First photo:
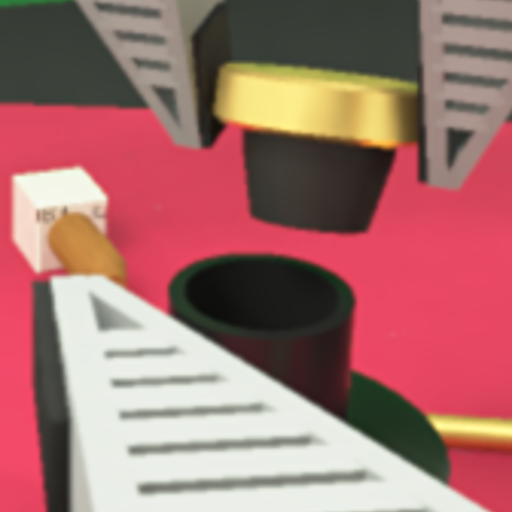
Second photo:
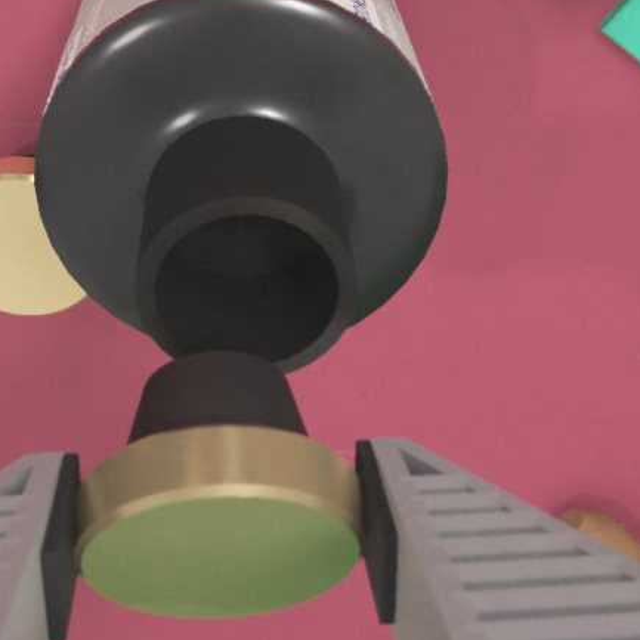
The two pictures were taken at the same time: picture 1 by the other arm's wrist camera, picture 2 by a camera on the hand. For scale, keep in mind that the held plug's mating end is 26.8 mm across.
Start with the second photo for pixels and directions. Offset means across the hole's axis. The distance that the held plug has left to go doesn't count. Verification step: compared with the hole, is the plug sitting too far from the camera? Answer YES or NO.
YES

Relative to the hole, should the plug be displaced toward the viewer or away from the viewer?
Toward the viewer

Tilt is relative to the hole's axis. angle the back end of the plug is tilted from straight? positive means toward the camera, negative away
-16°

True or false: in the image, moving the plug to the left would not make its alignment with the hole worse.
False

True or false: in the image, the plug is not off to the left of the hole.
False

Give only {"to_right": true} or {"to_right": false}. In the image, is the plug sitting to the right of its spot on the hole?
{"to_right": false}

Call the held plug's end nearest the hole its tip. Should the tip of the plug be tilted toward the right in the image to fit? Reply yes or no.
yes
